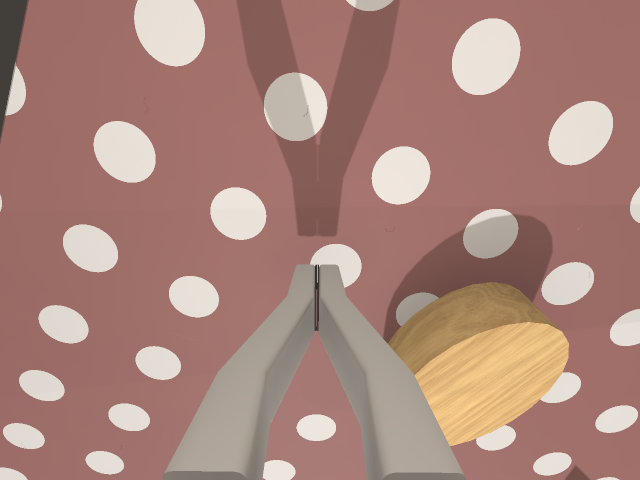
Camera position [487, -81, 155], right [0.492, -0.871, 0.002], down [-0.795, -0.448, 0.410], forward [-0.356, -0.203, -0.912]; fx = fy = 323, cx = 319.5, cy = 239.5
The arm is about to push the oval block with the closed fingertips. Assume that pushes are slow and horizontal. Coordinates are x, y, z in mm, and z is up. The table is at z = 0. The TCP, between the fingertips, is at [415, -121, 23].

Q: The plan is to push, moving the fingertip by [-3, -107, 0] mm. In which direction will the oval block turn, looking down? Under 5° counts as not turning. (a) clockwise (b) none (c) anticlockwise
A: a

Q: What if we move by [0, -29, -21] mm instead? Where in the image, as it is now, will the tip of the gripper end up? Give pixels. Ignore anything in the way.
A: [362, 285]
